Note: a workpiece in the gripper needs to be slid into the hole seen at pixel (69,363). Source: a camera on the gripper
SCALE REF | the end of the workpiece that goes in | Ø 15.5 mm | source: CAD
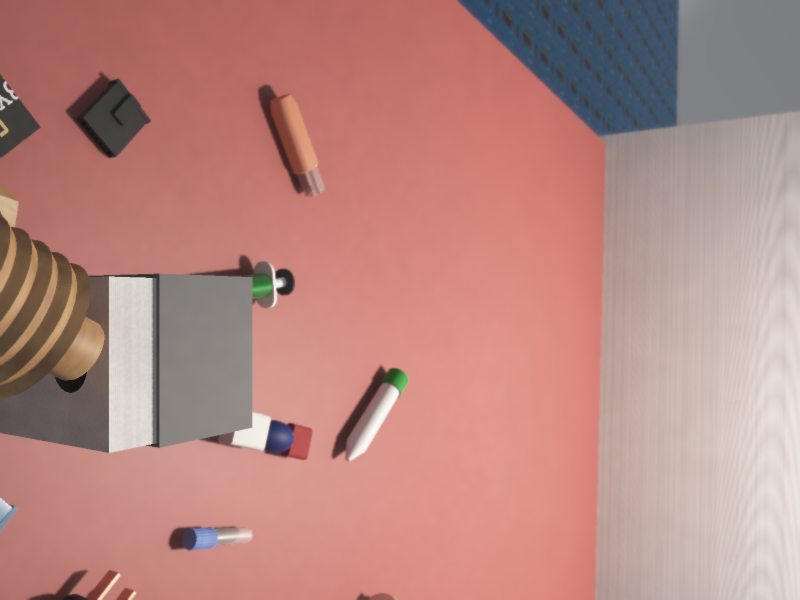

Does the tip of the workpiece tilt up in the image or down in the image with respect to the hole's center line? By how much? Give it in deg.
down, 28°
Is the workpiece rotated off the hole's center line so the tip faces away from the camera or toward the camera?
away
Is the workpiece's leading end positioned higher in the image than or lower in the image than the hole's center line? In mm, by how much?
higher, 2.6 mm
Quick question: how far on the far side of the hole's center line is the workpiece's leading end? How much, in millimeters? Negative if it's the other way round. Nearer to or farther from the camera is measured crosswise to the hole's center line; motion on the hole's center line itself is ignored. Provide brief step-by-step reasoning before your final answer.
Tip at (81, 351), hole at (69, 363)
Gap along the axis ≈ 8.6 mm
Pushed straight in, it lands at (112, 349)
Its miss has a component of 43.8 px toward the camera
Scale that way ≈ 2.37 px/mm
Offset = 43.8 / 2.37 = 18.5 mm
So: -18.5
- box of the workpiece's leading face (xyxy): [59, 325, 104, 380]
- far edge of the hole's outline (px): (52, 364)
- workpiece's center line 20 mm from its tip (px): (8, 314)
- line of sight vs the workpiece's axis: 59°
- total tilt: 28°
